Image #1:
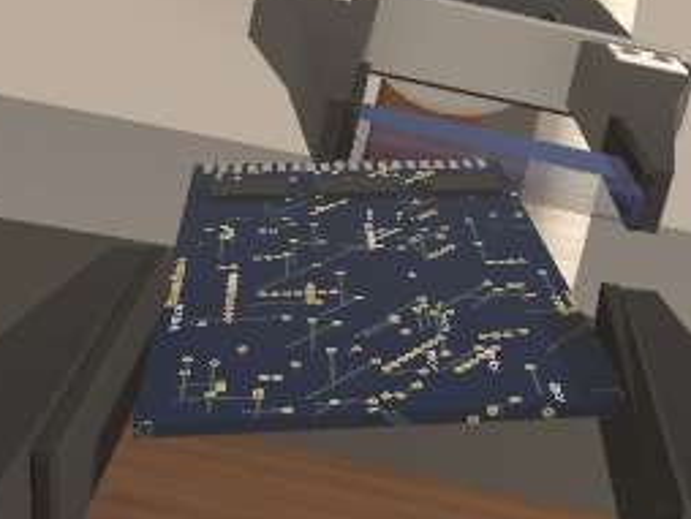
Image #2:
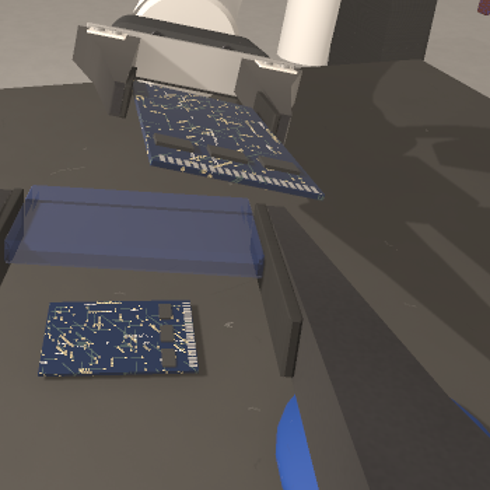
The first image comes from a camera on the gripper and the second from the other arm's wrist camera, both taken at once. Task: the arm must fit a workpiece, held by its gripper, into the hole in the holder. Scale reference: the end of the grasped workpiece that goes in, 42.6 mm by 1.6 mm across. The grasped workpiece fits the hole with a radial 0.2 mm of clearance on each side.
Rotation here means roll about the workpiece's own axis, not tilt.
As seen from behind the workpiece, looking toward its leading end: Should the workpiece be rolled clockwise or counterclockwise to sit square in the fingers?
clockwise
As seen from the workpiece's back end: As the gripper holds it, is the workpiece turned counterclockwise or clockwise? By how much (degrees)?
counterclockwise, 3.8°
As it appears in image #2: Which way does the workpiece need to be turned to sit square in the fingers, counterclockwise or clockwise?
counterclockwise
